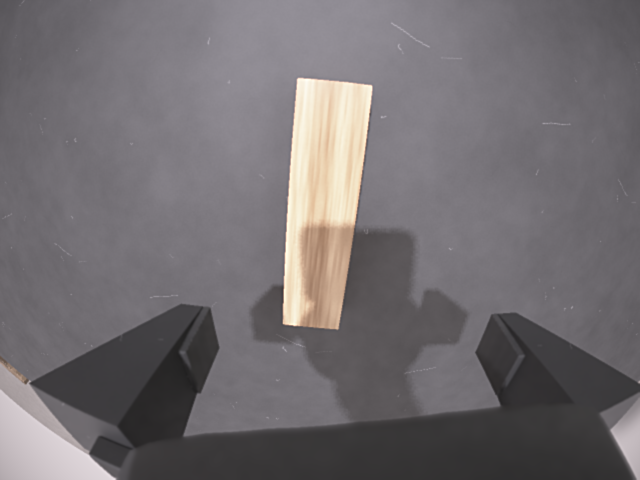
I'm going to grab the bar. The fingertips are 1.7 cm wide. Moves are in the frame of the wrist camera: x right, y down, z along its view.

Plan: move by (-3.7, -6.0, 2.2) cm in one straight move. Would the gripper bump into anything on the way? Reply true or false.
false
